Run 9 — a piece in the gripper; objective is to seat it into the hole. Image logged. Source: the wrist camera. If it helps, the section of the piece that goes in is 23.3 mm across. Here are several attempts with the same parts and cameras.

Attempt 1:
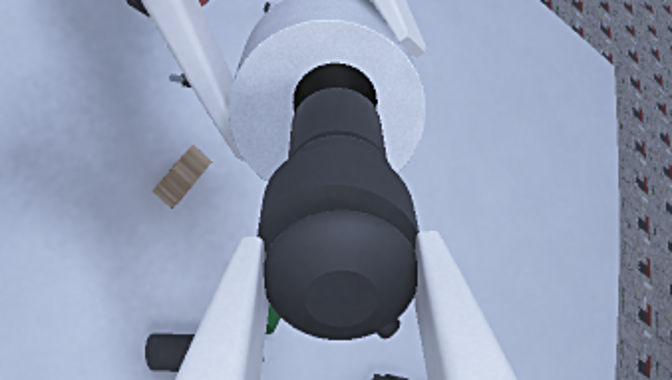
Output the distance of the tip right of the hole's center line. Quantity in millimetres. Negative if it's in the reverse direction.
0.1

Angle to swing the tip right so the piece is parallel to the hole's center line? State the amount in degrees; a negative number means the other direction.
0.0

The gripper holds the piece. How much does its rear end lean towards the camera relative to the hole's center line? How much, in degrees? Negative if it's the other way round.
0.0

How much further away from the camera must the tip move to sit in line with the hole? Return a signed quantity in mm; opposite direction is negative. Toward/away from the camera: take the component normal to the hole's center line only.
0.2

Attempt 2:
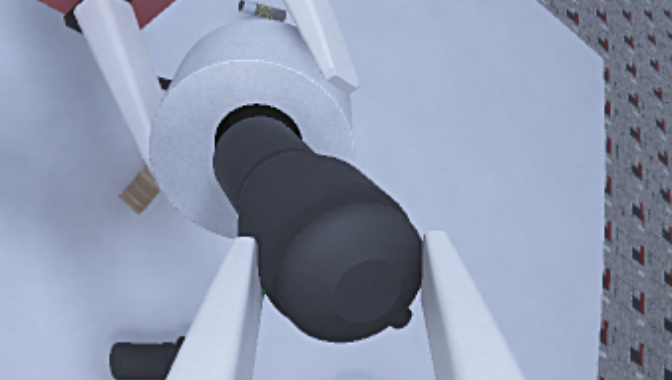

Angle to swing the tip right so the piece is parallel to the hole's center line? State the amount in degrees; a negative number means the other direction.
18.4

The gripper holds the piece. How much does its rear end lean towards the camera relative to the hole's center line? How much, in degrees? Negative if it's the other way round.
12.1

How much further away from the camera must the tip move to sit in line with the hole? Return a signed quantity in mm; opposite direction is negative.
0.1

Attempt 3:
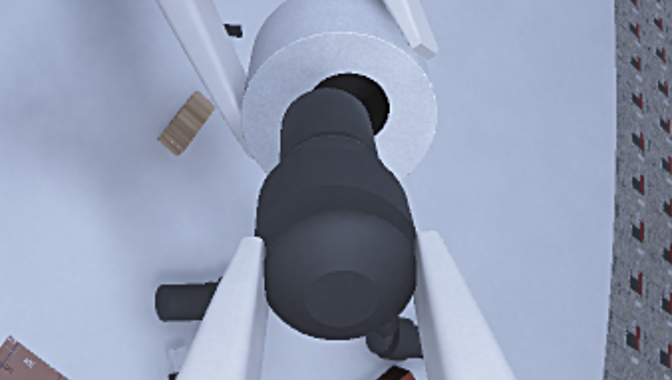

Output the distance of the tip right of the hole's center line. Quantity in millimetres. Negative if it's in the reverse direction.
-6.0

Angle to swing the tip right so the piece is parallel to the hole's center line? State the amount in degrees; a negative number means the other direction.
2.2

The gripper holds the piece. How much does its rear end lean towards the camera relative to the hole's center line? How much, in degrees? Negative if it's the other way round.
7.5

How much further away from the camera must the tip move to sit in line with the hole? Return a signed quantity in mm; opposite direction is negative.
4.8

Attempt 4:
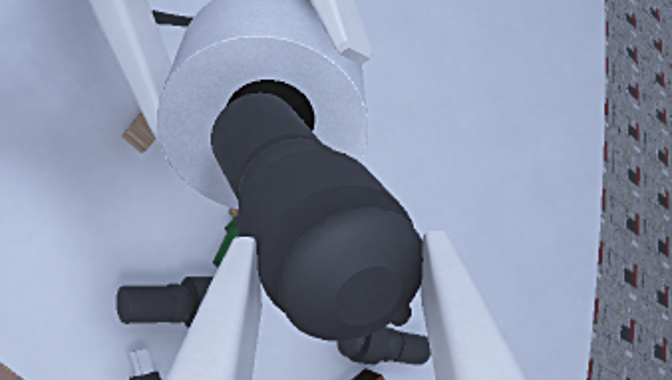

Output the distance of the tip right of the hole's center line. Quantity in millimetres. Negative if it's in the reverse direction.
-3.4

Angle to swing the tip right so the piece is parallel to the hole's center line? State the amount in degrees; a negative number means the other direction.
18.9

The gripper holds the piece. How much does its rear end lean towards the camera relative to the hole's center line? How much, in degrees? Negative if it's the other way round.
11.5

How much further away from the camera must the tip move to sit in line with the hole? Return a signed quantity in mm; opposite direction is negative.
-1.1

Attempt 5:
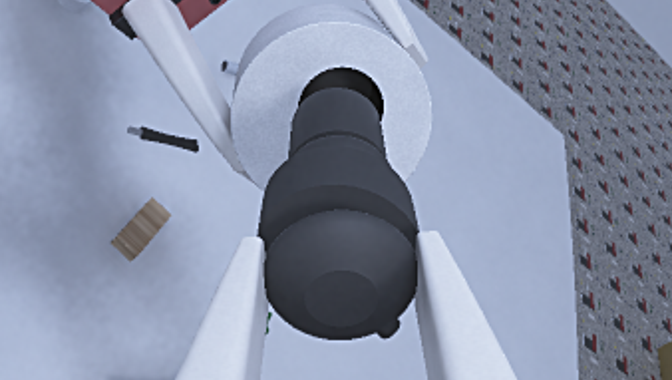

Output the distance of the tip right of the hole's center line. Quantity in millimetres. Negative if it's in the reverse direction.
-2.9

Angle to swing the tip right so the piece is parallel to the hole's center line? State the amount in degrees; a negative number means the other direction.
-6.5

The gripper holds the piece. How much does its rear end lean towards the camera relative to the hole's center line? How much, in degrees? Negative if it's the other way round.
-4.8

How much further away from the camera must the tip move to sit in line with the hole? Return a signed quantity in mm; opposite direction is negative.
-0.5
